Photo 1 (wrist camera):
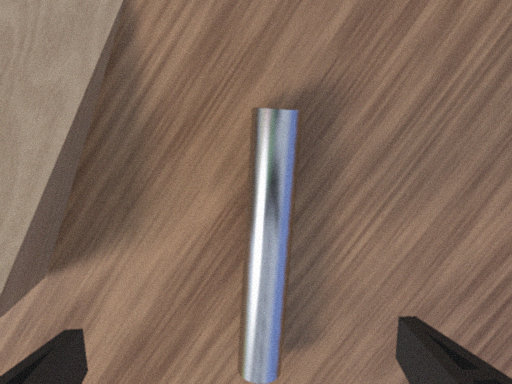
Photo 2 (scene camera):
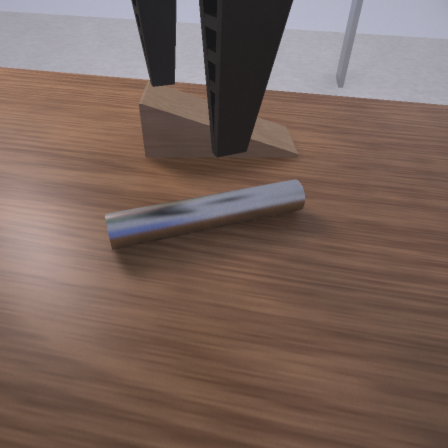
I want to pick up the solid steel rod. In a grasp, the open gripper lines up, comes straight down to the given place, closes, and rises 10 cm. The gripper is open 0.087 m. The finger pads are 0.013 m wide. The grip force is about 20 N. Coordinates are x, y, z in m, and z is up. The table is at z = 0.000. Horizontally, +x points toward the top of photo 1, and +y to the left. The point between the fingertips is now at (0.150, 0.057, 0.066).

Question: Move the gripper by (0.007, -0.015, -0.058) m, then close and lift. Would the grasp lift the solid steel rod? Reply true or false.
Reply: true

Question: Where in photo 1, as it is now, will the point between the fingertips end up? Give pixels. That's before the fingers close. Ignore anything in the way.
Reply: (276, 245)

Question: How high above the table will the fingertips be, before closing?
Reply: 0.008 m

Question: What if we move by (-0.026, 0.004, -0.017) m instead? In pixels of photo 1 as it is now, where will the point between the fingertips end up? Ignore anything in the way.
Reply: (231, 381)

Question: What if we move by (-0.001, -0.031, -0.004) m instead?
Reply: (350, 336)
